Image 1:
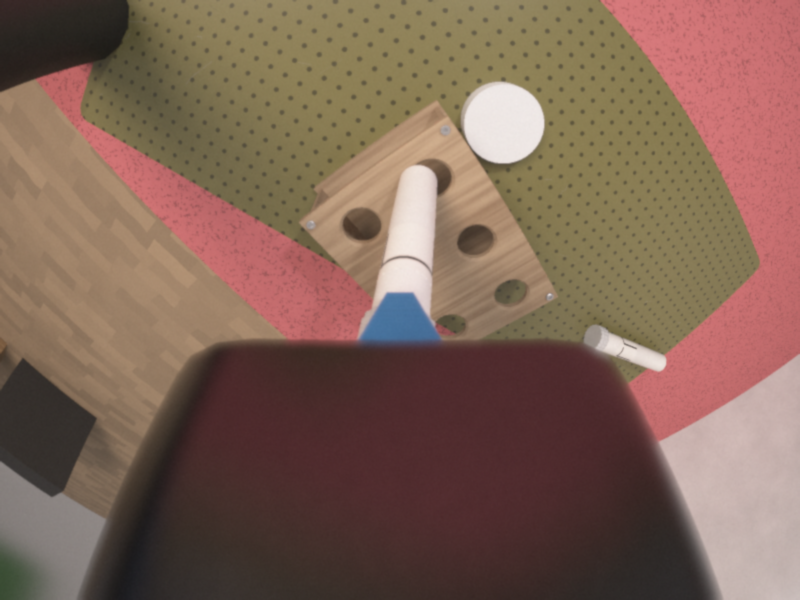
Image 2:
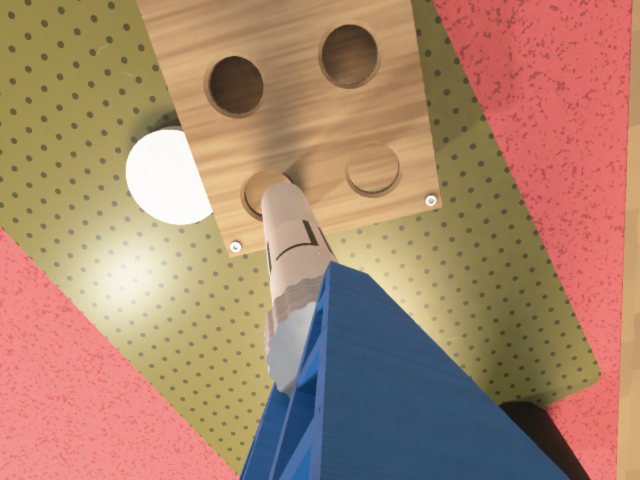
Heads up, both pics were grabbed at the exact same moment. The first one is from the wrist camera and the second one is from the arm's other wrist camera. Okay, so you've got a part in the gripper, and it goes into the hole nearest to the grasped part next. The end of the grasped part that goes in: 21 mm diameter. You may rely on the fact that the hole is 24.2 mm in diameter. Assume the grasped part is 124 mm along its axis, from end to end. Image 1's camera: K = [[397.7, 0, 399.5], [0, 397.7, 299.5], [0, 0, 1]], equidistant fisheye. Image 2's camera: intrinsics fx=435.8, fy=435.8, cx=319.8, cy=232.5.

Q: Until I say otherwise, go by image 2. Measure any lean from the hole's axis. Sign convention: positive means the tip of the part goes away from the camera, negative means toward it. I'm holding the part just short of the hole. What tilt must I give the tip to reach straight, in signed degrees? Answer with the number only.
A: -5
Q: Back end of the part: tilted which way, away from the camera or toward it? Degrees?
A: Toward the camera, 5°
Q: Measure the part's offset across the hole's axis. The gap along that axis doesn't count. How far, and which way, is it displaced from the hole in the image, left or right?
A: 7.6 mm right
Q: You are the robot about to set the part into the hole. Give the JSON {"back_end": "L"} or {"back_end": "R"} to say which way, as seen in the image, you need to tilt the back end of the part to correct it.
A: {"back_end": "L"}
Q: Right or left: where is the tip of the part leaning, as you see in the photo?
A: left
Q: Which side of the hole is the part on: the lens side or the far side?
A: the far side
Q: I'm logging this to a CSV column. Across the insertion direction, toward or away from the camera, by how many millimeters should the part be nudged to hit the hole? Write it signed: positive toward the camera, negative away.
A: 1.0
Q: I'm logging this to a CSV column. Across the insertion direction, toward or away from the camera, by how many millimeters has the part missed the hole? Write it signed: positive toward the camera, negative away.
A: -1.0
